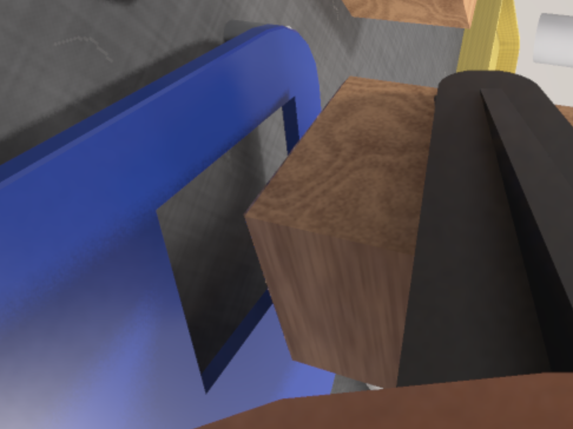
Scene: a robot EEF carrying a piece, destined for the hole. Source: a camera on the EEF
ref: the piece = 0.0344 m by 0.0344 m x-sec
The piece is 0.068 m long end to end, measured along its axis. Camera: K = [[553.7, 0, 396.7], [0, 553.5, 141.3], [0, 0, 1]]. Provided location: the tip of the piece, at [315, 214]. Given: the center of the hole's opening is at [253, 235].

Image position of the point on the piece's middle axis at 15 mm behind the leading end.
[398, 232]
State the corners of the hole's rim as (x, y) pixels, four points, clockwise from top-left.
[155, 210], [294, 95], [311, 251], [205, 395]
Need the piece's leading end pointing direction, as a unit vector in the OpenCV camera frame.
[-0.94, -0.16, 0.29]
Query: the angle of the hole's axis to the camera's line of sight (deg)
61°
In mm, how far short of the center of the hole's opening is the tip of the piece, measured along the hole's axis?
10.4 mm
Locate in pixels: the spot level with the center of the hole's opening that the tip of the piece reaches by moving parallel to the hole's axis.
[261, 202]
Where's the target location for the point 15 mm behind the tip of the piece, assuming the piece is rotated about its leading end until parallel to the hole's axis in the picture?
[398, 232]
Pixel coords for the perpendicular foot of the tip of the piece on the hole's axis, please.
[306, 248]
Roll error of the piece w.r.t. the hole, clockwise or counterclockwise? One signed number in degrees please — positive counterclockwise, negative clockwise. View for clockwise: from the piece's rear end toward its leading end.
10
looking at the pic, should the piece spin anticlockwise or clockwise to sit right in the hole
clockwise
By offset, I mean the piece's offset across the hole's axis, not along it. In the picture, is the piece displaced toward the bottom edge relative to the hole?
No
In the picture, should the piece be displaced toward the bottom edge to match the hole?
Yes
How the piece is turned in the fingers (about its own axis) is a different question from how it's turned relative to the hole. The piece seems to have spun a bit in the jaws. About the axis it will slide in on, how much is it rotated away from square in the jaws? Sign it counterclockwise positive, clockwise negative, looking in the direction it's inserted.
10°
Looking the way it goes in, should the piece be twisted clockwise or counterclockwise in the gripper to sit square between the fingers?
It should be twisted clockwise in the gripper.
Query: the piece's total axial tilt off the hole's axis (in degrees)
0°
